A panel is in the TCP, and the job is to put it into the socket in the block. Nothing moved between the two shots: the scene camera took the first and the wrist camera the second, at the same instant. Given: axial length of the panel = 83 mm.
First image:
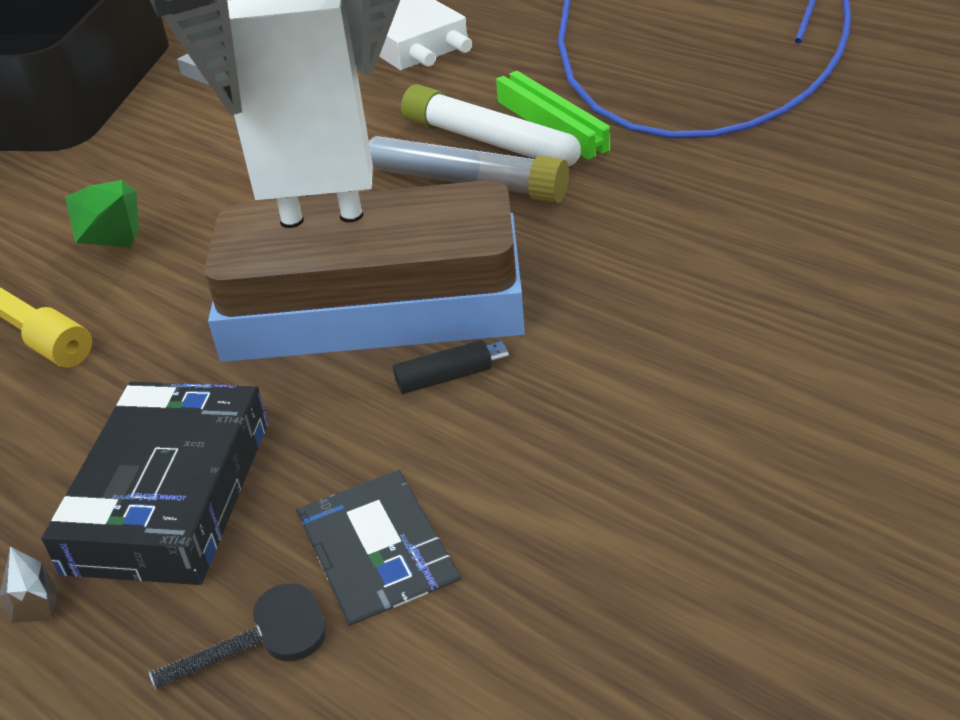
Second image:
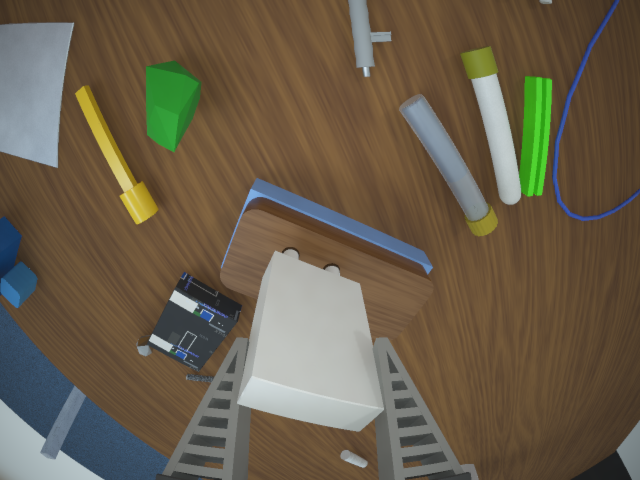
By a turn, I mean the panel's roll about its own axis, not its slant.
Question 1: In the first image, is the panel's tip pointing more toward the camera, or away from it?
away
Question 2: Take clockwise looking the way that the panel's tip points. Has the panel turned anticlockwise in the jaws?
no
